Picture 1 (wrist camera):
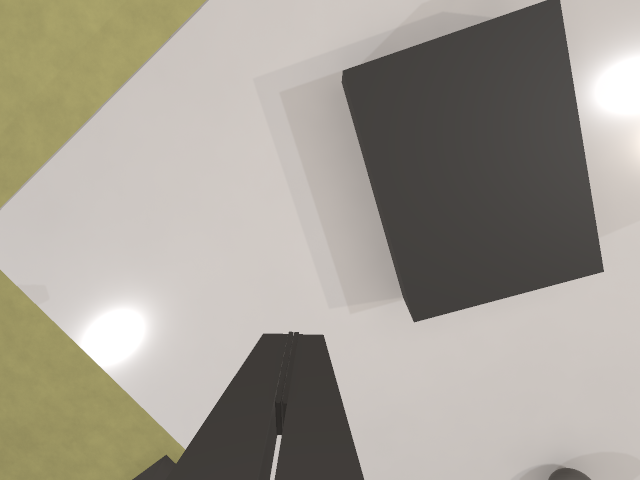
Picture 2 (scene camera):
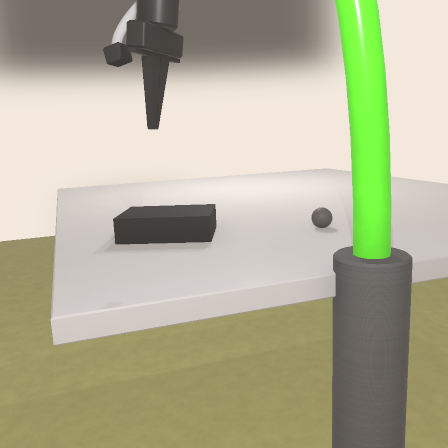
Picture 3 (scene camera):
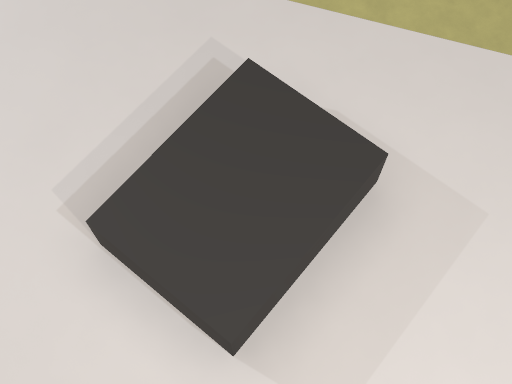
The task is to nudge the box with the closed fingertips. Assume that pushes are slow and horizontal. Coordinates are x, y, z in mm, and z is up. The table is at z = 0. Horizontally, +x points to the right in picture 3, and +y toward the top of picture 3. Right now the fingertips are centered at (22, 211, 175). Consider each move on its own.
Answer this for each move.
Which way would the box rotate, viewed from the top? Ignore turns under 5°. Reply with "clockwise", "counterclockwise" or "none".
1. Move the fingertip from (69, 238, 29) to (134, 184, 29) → clockwise
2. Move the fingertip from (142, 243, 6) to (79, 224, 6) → counterclockwise
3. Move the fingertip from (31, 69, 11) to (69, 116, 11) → none
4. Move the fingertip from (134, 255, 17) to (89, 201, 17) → counterclockwise
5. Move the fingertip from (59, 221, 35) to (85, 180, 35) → none
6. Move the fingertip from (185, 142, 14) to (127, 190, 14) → counterclockwise
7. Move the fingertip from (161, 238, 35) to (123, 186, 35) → none
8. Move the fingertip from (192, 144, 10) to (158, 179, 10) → counterclockwise
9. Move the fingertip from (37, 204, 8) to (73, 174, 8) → none
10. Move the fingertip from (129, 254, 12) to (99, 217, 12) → counterclockwise
